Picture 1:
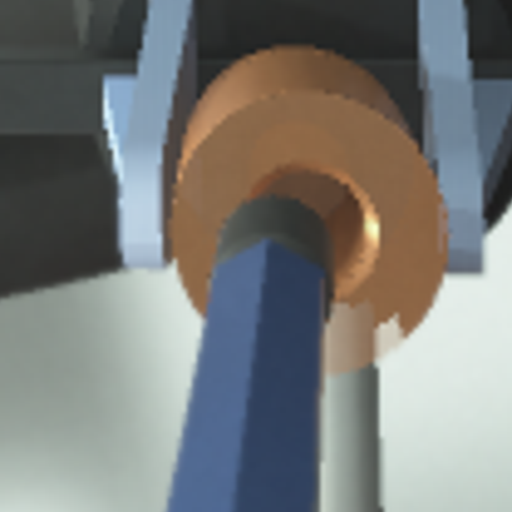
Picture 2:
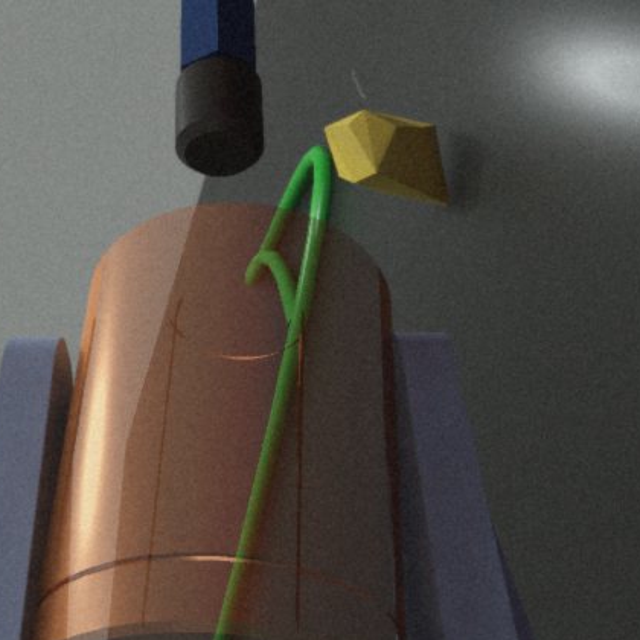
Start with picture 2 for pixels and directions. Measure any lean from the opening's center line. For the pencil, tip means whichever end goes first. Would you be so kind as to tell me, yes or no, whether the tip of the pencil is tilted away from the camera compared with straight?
Yes

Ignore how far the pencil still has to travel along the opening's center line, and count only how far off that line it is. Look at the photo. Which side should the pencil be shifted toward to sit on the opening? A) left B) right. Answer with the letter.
B

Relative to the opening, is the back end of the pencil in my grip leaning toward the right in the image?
No

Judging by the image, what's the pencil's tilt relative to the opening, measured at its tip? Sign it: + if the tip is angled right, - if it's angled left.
4°

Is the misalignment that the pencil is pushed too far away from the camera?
Yes
